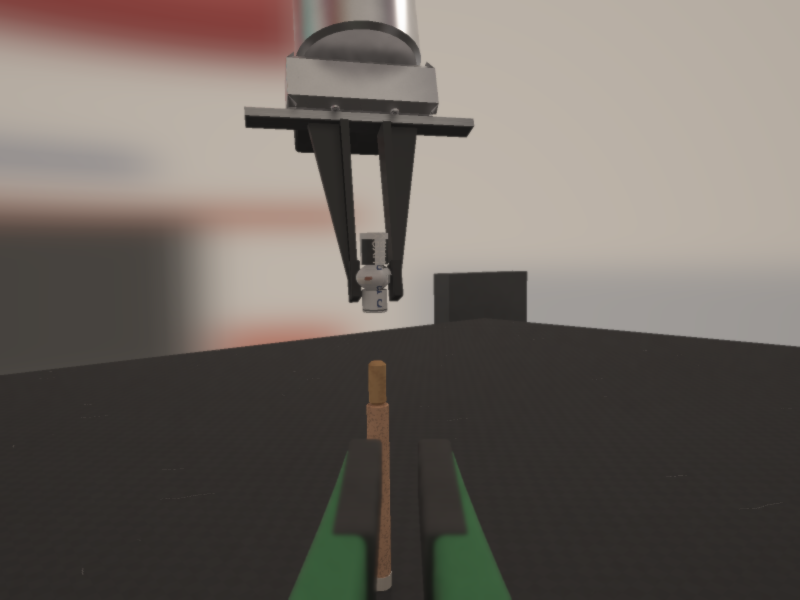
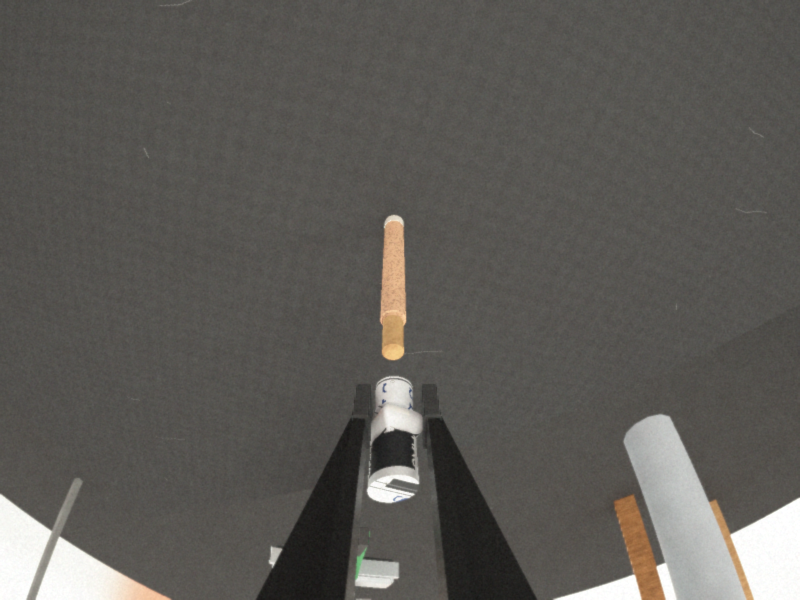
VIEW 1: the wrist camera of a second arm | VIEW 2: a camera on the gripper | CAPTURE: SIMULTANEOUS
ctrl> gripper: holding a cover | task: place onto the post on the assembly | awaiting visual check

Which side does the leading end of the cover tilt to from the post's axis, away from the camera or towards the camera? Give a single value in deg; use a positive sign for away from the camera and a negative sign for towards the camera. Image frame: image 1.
+2
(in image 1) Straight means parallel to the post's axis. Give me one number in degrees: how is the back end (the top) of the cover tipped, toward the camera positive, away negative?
+2°
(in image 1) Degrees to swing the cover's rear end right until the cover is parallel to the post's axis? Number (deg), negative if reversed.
0
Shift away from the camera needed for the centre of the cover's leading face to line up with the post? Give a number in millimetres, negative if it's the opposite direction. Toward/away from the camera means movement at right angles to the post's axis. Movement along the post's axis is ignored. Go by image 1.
-7.2
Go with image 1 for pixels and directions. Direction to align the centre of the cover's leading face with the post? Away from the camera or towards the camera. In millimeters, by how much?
Towards, 7.2 mm
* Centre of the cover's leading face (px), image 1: (374, 311)
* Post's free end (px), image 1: (377, 361)
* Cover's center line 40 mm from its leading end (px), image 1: (373, 236)
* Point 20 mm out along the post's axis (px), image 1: (376, 323)
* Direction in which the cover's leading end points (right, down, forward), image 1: [0.01, 0.99, 0.11]
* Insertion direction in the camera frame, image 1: [0.01, 1.00, 0.07]
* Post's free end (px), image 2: (392, 354)
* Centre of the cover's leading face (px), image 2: (394, 387)
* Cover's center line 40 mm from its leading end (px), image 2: (393, 484)
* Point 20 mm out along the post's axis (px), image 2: (392, 389)
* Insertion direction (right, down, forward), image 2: [0.00, -0.58, 0.81]
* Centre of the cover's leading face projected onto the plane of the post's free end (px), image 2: (394, 341)
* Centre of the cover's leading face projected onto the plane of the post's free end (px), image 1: (375, 359)
